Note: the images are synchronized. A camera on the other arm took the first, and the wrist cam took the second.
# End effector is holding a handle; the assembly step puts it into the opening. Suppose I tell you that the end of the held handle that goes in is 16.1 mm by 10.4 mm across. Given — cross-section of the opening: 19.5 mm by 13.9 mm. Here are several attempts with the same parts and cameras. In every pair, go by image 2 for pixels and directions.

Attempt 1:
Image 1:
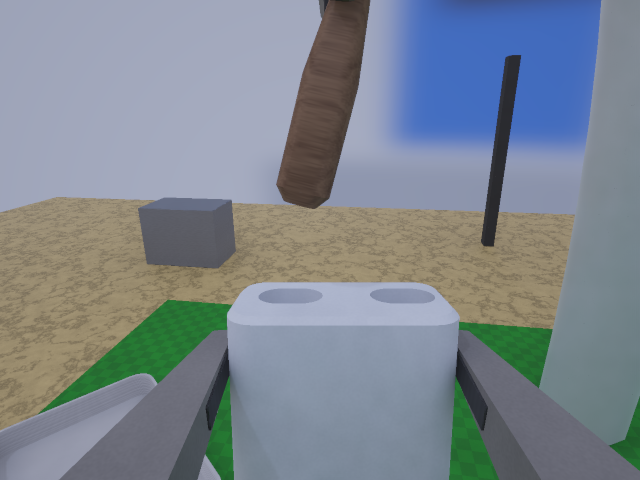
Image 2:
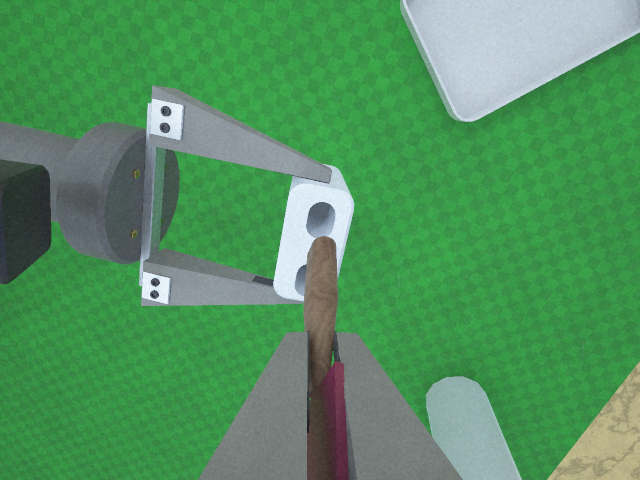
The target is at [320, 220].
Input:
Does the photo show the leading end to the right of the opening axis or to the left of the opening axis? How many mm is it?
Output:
left, 0.7 mm
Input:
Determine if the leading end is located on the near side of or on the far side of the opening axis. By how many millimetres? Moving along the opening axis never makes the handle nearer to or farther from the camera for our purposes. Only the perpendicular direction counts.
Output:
far side, 2.9 mm
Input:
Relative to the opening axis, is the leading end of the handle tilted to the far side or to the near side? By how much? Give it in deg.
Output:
near side, 14°
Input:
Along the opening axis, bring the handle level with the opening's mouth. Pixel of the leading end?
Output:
[319, 226]

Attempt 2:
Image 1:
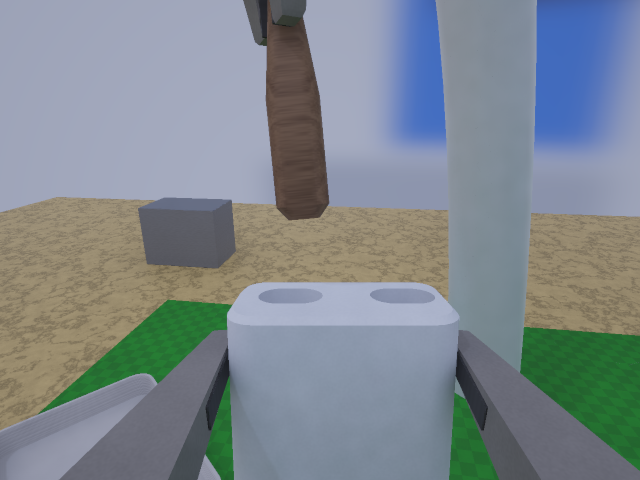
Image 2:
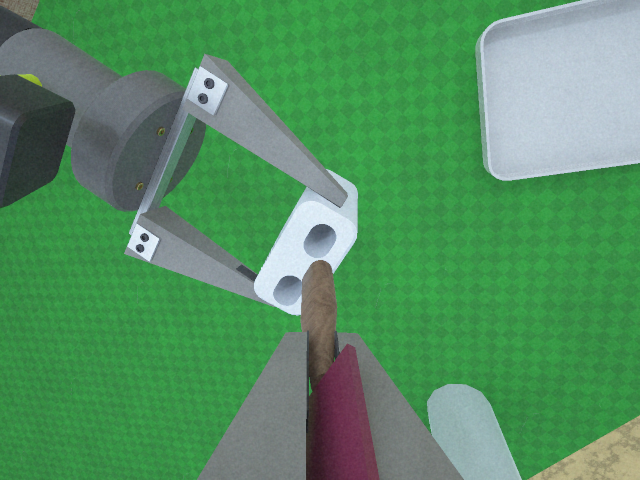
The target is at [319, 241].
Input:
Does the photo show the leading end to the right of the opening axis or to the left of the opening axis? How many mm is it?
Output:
right, 2.0 mm
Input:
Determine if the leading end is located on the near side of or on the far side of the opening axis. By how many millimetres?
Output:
far side, 5.0 mm
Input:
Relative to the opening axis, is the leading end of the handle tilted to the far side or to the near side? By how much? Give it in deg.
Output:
far side, 3°
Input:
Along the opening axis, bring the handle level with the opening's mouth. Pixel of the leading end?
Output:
[321, 251]

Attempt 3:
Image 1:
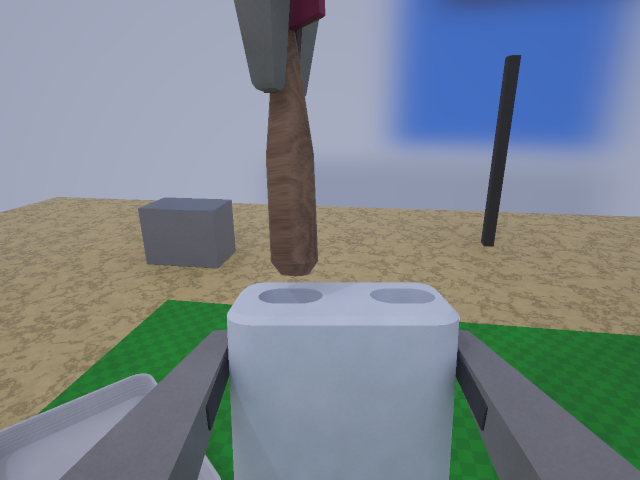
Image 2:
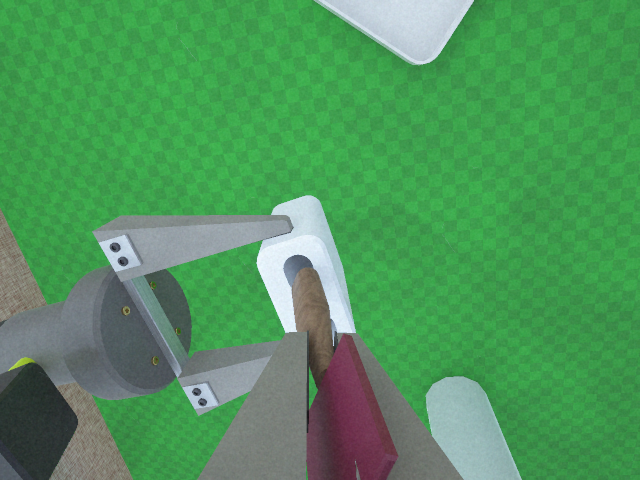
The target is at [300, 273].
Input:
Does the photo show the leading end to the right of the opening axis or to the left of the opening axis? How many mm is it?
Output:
right, 2.1 mm
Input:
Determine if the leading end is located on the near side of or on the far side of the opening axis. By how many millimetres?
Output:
far side, 0.4 mm
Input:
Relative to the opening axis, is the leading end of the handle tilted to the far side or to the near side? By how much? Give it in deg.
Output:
far side, 5°
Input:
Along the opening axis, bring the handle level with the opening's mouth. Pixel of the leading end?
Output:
[304, 274]

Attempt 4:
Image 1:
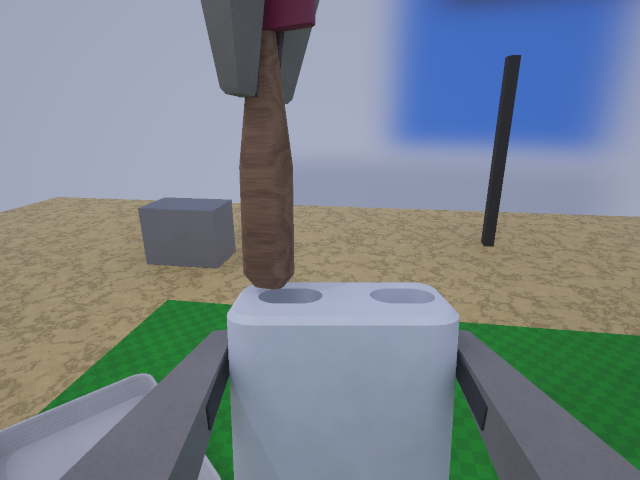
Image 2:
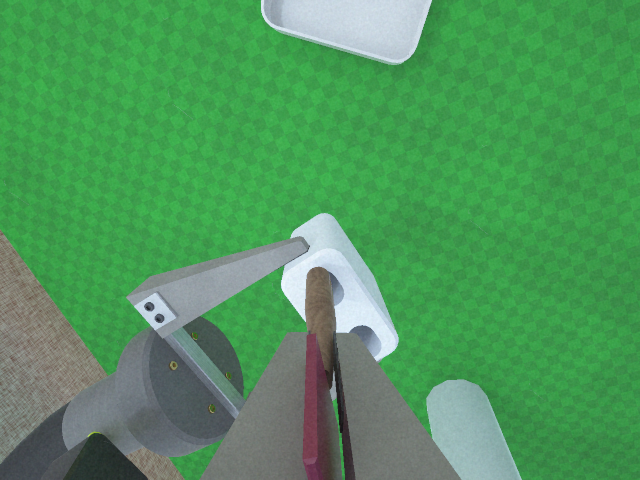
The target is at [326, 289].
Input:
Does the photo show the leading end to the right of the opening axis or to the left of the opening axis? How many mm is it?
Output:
left, 2.9 mm
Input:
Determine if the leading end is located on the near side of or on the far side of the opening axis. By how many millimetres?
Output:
near side, 5.9 mm
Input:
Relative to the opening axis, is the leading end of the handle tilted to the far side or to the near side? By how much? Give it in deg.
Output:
0°
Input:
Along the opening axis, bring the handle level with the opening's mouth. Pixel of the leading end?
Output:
[319, 277]

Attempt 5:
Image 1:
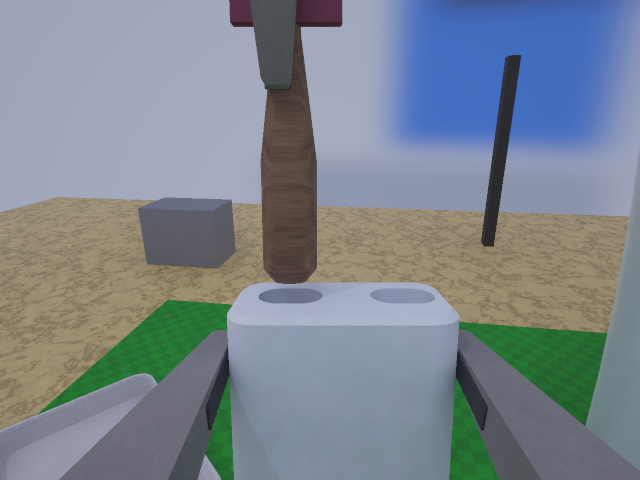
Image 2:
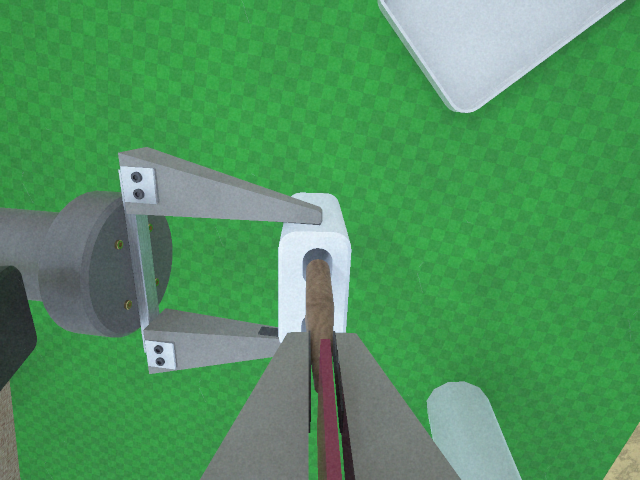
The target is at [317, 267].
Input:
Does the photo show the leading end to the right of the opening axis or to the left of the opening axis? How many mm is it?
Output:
0.0 mm
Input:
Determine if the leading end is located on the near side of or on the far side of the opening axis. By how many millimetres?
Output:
0.0 mm
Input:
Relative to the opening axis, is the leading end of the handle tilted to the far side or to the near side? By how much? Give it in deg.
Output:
0°
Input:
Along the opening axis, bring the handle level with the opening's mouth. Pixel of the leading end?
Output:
[317, 267]

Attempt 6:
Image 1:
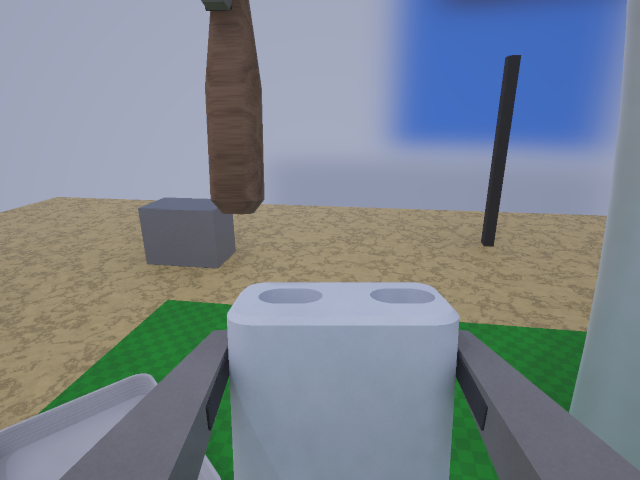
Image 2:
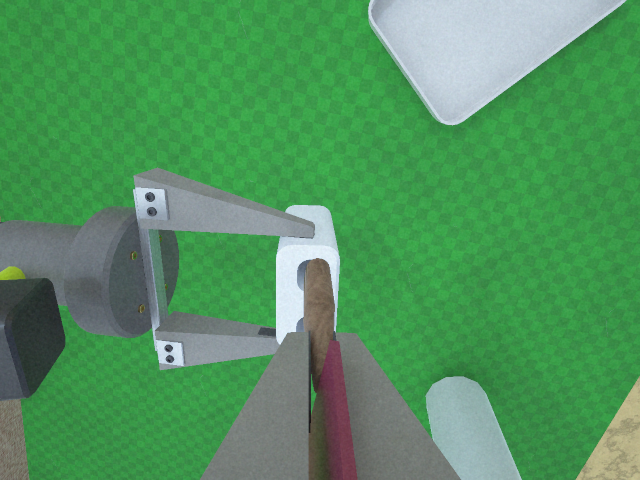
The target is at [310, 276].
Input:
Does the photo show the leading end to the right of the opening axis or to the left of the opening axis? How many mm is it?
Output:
right, 3.2 mm
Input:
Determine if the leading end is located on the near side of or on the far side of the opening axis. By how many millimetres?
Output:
near side, 15.4 mm
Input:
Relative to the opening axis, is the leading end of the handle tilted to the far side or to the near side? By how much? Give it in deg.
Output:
0°
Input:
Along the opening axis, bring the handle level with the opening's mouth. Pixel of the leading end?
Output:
[315, 249]
